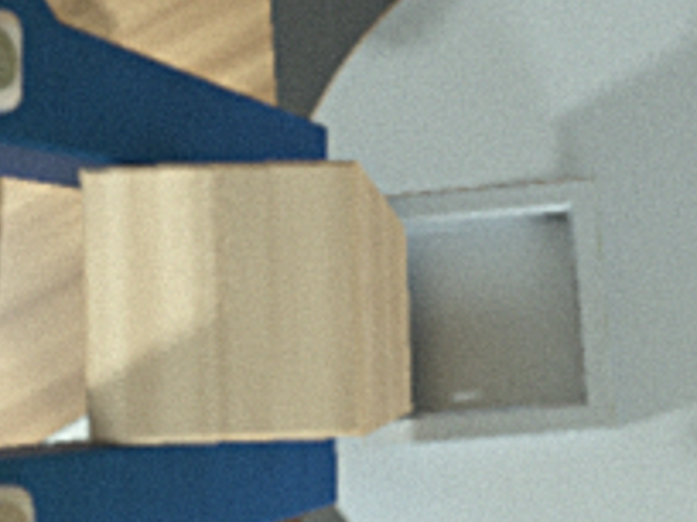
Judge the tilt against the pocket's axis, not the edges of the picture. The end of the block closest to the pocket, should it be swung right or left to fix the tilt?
It should be swung right.
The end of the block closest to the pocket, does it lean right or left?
It leans left.
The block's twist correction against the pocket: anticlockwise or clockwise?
The twist correction is anticlockwise.
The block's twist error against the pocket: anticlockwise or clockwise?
The twist error is clockwise.
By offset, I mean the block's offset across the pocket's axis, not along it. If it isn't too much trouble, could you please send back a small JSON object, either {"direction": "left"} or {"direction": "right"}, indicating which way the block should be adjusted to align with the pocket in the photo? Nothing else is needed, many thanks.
{"direction": "right"}
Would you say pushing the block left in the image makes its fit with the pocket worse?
Yes
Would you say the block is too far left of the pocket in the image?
Yes
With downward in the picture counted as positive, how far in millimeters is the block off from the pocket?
+1 mm
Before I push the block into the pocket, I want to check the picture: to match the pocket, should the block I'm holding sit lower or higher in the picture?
higher
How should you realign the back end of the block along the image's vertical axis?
Tilt it up
